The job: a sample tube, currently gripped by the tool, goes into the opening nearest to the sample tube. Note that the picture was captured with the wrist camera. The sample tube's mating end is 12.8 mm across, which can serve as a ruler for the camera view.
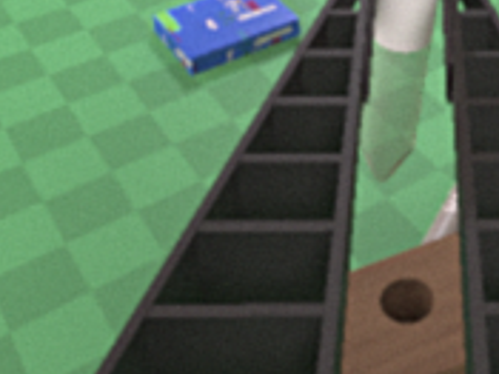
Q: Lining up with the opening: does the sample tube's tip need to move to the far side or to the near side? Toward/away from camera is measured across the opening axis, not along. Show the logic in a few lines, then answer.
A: Bottom at (381, 177), opening at (407, 300)
Gap along the axis ≈ 39.3 mm
Pushed straight in, it lands at (381, 305)
Its miss has a component of 4.4 px to the near side
Scale that way ≈ 3.44 px/mm
Offset = 4.4 / 3.44 = 1.3 mm
So: Far side

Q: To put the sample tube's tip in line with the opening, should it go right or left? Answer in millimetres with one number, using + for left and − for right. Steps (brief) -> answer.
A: Bottom at (381, 177), opening at (407, 300)
Gap along the axis ≈ 39.3 mm
Pushed straight in, it lands at (381, 305)
Its miss has a component of 25.6 px left
Scale that way ≈ 4.09 px/mm
Offset = 25.6 / 4.09 = 6.3 mm
So: -6.3

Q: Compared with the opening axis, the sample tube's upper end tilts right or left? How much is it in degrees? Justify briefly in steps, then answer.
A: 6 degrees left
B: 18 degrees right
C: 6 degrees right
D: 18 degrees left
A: Bottom at (381, 177)
30 mm back along its center line: (395, 76)
If it were straight, that would be at (380, 67)
The difference has a component of 14.9 px right
At about 4.63 px/mm, that's 14.9 / 4.63 = 3.2 mm
Its upper end leans asin(3.2 / 30) = 6° that way, so its bottom points left
So: C

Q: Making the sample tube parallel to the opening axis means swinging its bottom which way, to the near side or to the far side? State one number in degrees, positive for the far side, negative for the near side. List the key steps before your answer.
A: Bottom at (381, 177)
30 mm back along its center line: (395, 76)
If it were straight, that would be at (380, 67)
The difference has a component of 7.9 px to the near side
At about 2.83 px/mm, that's 7.9 / 2.83 = 2.8 mm
Its upper end leans asin(2.8 / 30) = 5° that way, so its bottom points to the far side
So: -5

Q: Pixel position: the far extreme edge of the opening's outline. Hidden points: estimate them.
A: (407, 277)

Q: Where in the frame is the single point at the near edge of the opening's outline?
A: (407, 324)

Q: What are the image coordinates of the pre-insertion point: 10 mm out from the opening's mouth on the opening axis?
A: (407, 269)

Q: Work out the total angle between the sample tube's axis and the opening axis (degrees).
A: 8 degrees
